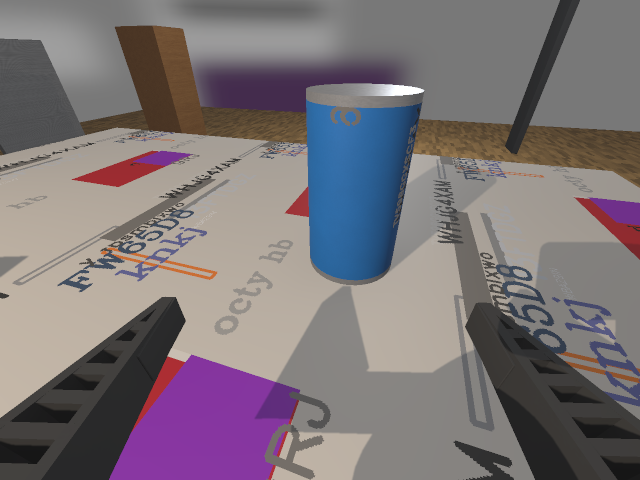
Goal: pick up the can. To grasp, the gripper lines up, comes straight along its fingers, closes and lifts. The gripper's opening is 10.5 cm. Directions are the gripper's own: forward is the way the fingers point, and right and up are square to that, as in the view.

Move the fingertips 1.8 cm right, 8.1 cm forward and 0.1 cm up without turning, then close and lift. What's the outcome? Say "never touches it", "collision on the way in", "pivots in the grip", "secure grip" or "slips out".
slips out
